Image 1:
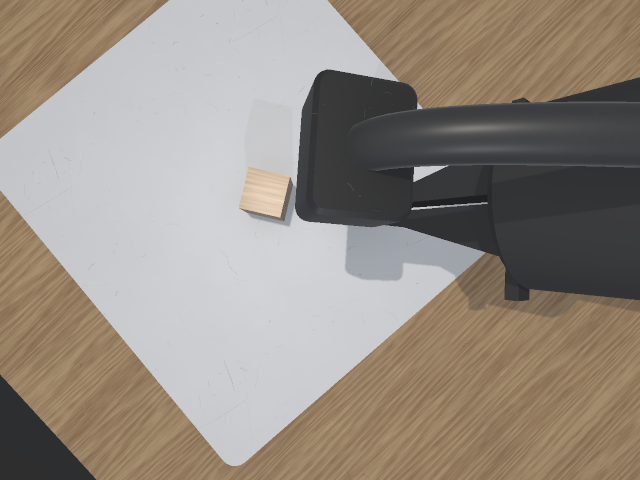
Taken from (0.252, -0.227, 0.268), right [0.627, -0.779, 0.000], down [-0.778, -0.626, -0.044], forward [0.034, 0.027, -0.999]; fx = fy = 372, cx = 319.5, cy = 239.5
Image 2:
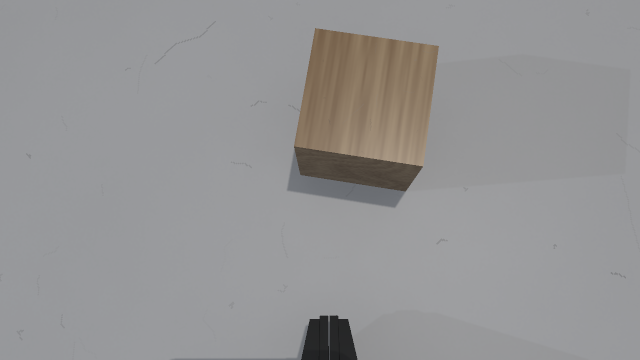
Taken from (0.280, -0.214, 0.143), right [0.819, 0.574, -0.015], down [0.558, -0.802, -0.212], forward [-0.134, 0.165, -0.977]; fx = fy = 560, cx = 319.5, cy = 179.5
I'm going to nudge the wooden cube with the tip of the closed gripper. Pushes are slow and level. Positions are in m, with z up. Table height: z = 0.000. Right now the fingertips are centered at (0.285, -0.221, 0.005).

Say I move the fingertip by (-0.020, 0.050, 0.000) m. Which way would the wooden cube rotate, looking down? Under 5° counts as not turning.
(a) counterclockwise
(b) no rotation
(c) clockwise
a
